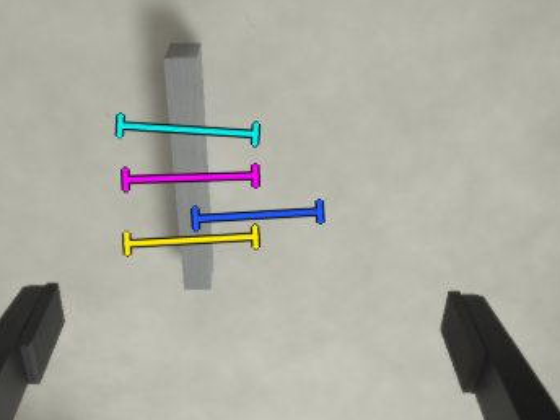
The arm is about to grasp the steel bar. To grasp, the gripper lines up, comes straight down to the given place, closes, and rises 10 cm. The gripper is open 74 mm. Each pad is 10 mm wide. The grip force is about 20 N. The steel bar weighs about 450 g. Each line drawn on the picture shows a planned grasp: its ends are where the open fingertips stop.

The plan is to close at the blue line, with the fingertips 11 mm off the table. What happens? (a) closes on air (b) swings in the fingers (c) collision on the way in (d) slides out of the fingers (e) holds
c
